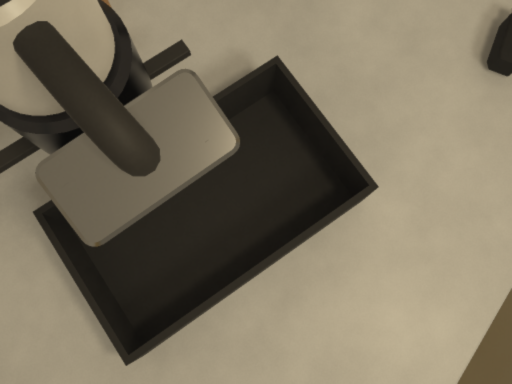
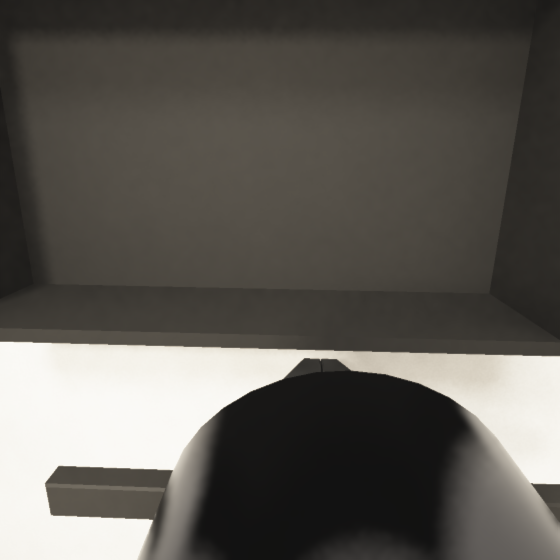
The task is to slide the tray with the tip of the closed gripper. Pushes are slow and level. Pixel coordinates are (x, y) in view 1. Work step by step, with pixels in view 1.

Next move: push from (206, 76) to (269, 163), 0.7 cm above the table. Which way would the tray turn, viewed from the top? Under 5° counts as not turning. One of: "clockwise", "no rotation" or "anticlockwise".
Center of mass: (211, 208)
Looking along the push, its line passes 4.9 cm left of the center of mass.
Pushing on the left turns it clockwise.
Answer: clockwise
